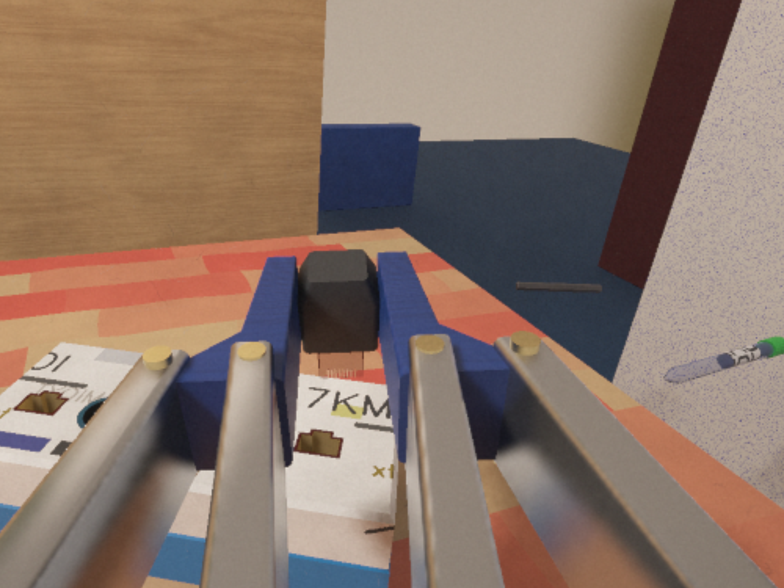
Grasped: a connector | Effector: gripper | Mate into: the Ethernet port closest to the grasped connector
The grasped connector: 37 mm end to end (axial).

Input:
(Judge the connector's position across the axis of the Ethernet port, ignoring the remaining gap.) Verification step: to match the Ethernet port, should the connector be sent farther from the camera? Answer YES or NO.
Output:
YES
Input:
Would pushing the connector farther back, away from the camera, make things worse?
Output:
No
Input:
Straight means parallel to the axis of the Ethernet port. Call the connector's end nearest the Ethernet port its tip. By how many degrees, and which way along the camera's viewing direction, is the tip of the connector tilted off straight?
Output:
19.1° away from the camera
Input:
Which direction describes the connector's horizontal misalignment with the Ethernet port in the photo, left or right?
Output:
Right
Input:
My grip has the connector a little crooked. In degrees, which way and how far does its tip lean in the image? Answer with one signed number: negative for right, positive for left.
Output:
-4.2°
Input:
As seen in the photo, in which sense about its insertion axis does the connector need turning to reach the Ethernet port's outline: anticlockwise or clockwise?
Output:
clockwise
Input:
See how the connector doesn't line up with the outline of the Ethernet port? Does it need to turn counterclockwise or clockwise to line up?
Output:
clockwise
